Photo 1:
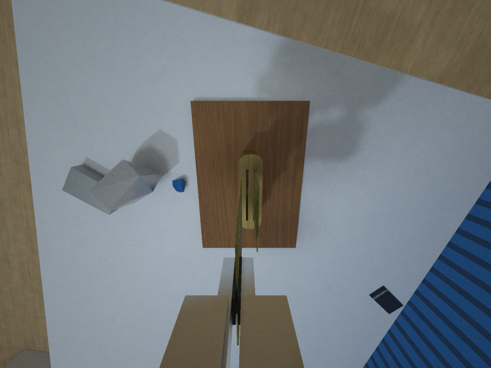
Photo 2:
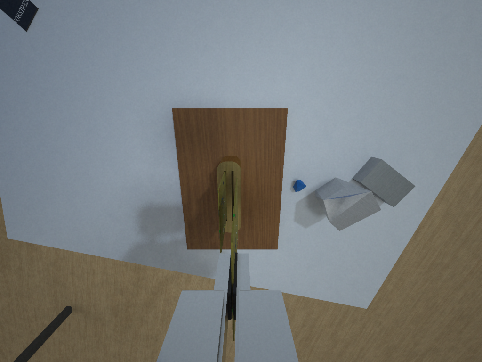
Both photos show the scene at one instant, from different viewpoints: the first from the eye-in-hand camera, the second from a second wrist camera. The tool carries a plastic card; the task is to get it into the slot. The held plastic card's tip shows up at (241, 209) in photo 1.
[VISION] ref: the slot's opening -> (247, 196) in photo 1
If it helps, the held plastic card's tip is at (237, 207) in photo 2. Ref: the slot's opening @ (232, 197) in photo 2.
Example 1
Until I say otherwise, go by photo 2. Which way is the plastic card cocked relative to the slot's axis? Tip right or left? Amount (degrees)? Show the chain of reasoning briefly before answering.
Tip at (237, 207)
50 mm back along its center line: (235, 242)
If it were straight, that would be at (235, 242)
The difference has a component of 0.0 px left
At about 1.63 px/mm, that's 0.0 / 1.63 = 0.0 mm
Its tail end leans asin(0.0 / 50) = 0° that way
Final answer: 0 degrees
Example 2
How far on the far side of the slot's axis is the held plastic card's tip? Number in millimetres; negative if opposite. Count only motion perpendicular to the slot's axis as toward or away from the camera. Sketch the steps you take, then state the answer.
Photo 2: tip at (237, 207), slot at (232, 197)
Photo 1: tip at (241, 209), slot at (247, 196)
Let g be the gap along the axis, d the offset away from photo 2's camera, and s the offset to the right in photo 2
s ≈ 4.9 mm
In photo 2 it looks 8.4 mm out along the axis: 0.39 g + 0.92 d - 0.03 s = 8.4
In photo 1 it looks 11.6 mm out along the axis: 0.36 g - 0.93 d - 0.1 s = 11.6
Solving: g = 27.5 mm, d = -2.4 mm
Final answer: -2.4
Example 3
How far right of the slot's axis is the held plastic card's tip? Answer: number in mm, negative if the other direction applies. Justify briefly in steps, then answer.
Tip at (237, 207), slot at (232, 197)
Gap along the axis ≈ 27.6 mm
Pushed straight in, it lands at (237, 195)
Its miss has a component of 4.7 px right
Scale that way ≈ 0.97 px/mm
Offset = 4.7 / 0.97 = 4.8 mm
Final answer: 4.8
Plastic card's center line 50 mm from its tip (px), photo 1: (239, 245)
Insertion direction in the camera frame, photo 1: [0.00, -0.30, 0.95]
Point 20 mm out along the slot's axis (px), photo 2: (231, 205)
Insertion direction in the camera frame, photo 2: [0.00, -0.30, 0.95]
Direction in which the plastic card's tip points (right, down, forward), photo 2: [0.00, -0.30, 0.95]
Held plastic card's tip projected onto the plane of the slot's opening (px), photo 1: (242, 197)
